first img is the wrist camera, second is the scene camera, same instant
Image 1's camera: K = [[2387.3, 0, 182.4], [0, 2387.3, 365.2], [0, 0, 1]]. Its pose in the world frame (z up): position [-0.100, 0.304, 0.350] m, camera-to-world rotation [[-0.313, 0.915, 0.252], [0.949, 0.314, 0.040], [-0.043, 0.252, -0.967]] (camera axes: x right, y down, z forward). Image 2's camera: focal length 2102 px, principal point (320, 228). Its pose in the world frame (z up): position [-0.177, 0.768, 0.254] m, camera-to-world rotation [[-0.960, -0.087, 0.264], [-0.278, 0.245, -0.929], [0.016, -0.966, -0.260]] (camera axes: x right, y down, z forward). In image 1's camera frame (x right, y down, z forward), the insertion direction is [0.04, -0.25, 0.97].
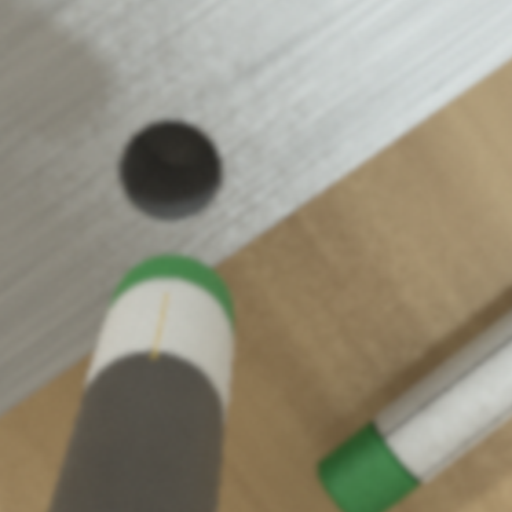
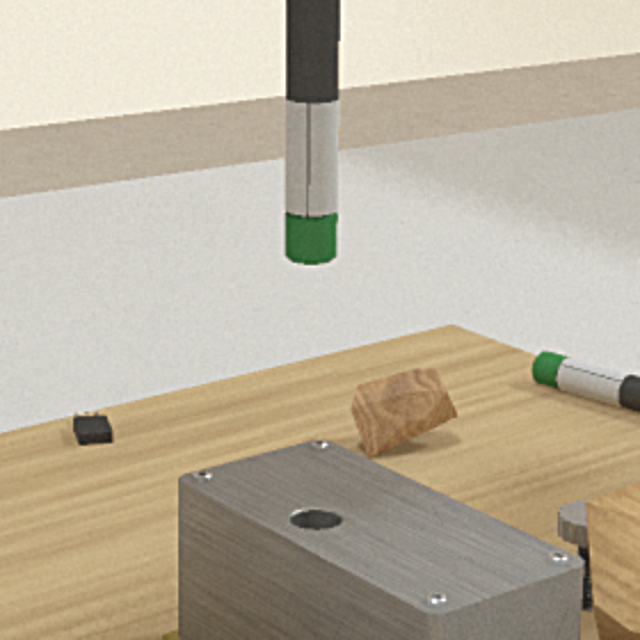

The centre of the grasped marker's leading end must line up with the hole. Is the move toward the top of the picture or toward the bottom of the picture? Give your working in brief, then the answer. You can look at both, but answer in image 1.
Leading end at (172, 312), hole at (170, 171)
Gap along the axis ≈ 67.2 mm
Pushed straight in, it lands at (197, 190)
Its miss has a component of 18.4 px toward the bottom of the picture
Scale that way ≈ 7.8 px/mm
Offset = 18.4 / 7.8 = 2.4 mm
=> Up
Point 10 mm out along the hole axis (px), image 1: (166, 185)
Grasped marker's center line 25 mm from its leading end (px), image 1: (160, 378)
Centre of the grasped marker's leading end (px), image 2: (310, 258)
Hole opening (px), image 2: (315, 518)
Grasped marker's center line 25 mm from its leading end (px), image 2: (311, 155)
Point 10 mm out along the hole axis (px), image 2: (316, 480)
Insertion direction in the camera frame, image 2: [-0.02, 0.97, 0.26]
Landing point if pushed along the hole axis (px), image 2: (306, 524)
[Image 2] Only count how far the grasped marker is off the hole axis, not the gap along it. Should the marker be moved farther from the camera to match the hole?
Yes
